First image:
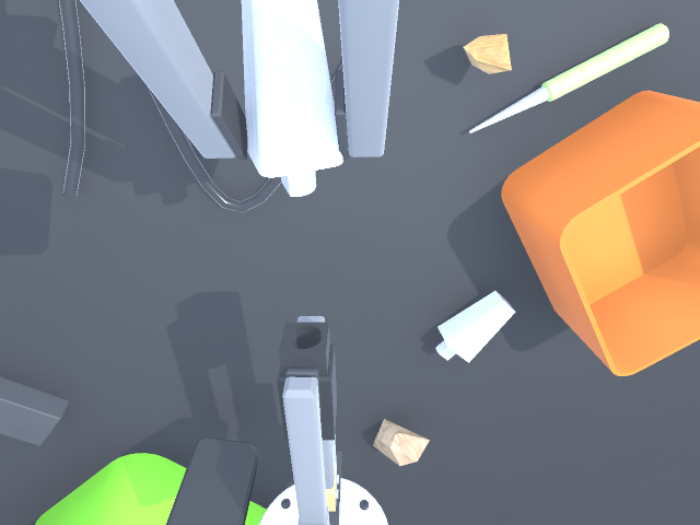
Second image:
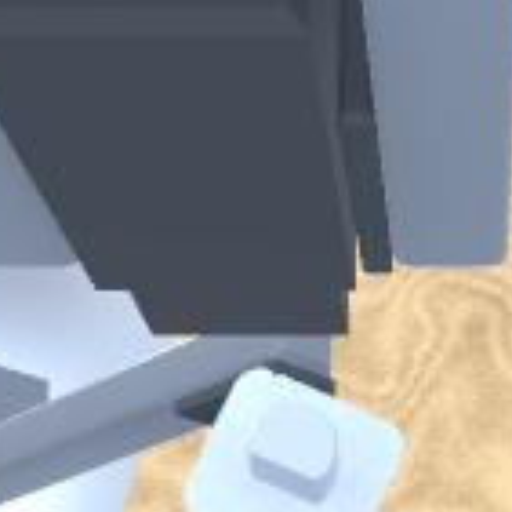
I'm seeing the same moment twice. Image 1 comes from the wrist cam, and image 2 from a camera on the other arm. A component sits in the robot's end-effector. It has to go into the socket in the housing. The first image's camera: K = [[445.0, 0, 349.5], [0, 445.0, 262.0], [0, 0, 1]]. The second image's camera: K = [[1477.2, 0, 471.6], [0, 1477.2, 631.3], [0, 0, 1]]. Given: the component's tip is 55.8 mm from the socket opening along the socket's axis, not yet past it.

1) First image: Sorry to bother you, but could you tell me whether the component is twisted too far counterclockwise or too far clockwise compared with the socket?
Counterclockwise
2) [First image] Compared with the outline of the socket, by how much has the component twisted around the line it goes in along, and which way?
Anticlockwise, 23°.
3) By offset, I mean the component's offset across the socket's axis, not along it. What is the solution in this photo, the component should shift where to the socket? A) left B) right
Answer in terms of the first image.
A
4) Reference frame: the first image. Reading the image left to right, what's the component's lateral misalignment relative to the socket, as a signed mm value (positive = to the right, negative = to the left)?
+1.4 mm
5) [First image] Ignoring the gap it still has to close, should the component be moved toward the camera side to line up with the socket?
No
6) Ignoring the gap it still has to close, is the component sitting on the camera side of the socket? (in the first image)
Yes
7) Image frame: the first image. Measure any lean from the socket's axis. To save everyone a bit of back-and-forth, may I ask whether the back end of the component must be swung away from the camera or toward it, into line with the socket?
Away
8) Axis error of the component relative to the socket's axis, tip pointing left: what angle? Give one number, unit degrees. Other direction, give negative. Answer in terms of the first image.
-1
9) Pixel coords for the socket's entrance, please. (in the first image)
(304, 336)
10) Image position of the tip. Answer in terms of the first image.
(296, 188)
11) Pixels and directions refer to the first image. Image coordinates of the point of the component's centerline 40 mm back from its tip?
(280, 23)
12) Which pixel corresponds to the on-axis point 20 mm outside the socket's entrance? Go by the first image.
(300, 288)
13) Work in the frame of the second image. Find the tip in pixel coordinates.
(292, 444)
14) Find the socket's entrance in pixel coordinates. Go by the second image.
(253, 244)
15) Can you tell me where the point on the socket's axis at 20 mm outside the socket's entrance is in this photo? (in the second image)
(284, 341)
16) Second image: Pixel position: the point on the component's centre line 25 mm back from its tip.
(297, 504)
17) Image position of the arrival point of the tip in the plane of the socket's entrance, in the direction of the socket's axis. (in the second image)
(211, 221)
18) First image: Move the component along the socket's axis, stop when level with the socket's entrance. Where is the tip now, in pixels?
(309, 343)
